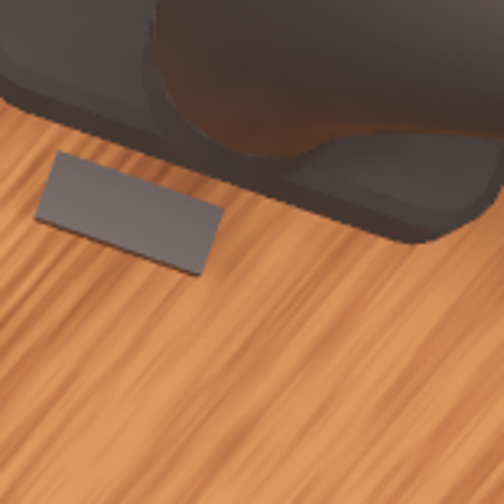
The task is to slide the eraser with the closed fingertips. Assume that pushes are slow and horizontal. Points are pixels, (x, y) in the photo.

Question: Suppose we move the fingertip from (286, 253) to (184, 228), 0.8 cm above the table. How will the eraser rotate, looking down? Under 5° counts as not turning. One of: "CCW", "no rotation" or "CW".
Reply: no rotation
